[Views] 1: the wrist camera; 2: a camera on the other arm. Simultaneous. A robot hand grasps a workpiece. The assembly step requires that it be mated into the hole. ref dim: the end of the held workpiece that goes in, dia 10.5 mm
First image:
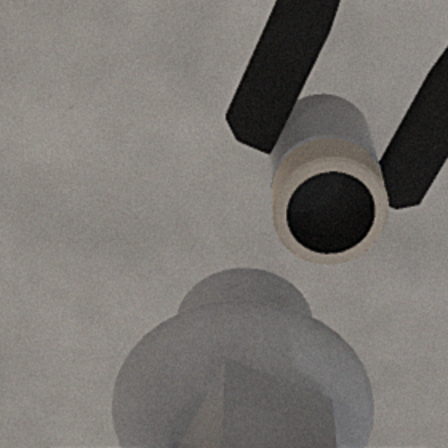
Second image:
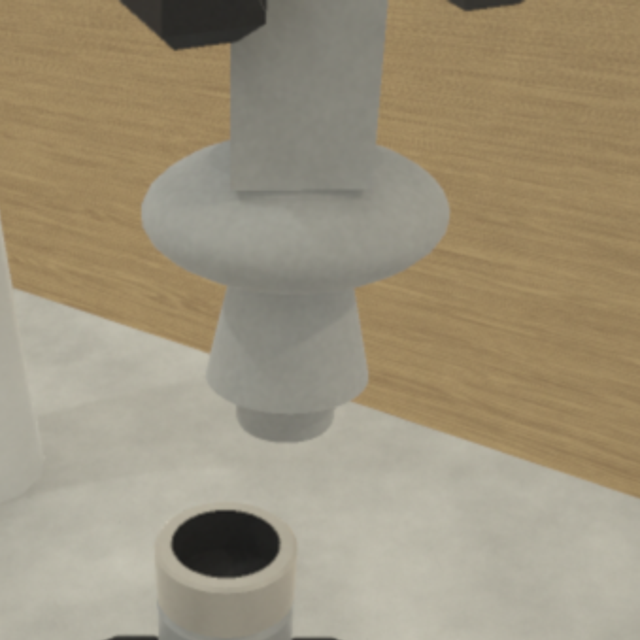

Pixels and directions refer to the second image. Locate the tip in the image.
[284, 418]

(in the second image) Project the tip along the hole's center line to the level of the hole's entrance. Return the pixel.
[282, 471]

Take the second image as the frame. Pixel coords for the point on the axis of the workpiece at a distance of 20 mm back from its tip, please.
[292, 236]

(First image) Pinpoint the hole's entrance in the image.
[330, 213]

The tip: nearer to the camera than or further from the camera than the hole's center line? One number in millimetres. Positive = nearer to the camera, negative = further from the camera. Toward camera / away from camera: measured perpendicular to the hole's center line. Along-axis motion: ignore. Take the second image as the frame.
-13.0

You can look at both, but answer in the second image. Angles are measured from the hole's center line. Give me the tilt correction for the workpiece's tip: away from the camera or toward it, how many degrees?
Away from the camera, 2.4°

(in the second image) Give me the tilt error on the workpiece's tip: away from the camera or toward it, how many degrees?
Toward the camera, 2.4°

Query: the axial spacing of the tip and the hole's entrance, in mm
6.8

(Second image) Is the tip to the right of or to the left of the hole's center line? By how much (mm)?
5.8 mm right

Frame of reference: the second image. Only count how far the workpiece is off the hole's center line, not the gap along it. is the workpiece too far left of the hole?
no

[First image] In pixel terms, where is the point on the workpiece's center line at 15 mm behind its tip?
[243, 374]

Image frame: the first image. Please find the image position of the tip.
[244, 304]

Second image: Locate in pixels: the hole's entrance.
[225, 542]

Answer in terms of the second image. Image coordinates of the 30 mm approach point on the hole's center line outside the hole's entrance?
[227, 266]

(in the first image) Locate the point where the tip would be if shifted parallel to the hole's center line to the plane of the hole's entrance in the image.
[244, 278]
